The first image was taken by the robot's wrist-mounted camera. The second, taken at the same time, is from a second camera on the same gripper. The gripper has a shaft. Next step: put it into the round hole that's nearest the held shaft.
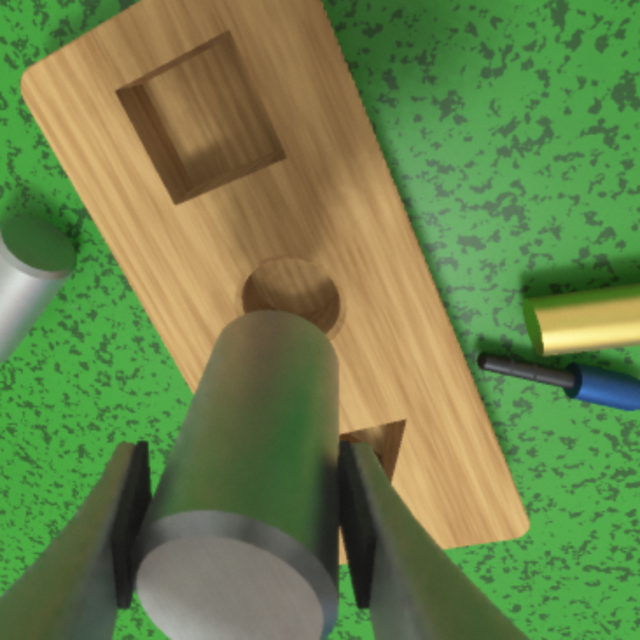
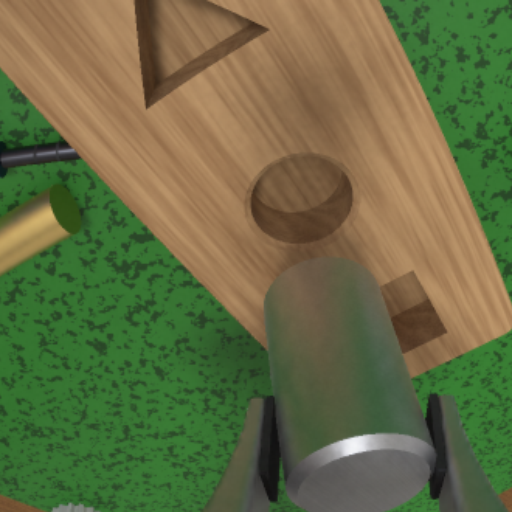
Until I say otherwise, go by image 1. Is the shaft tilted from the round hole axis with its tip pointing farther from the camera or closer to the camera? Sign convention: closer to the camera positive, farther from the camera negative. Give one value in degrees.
0
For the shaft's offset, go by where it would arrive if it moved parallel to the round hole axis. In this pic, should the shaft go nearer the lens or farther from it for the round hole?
Farther
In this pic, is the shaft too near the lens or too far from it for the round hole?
Too near
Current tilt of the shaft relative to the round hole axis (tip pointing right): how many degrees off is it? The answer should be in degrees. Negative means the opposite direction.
0
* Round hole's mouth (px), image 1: [289, 306]
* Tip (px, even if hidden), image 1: [275, 360]
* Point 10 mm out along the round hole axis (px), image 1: [286, 323]
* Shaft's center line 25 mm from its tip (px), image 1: [260, 438]
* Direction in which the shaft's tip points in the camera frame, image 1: [0.18, -0.34, 0.92]
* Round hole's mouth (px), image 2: [302, 205]
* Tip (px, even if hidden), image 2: [321, 299]
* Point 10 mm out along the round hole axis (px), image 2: [306, 222]
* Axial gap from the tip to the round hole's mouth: 37.1 mm
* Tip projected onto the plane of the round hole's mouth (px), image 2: [304, 222]
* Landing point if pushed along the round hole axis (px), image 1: [290, 288]
